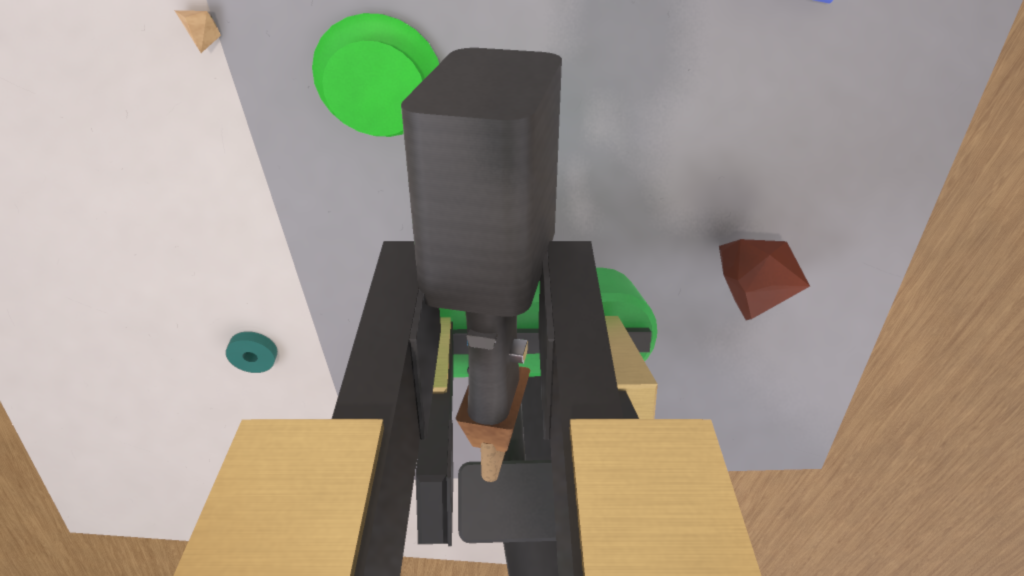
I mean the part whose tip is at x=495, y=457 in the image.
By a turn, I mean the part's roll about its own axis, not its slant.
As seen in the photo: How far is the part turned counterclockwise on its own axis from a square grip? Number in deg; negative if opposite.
-12
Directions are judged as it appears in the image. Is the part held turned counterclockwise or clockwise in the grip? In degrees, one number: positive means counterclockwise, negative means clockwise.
-12
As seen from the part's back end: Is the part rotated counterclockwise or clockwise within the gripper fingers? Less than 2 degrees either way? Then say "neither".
clockwise
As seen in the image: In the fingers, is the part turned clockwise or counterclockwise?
clockwise
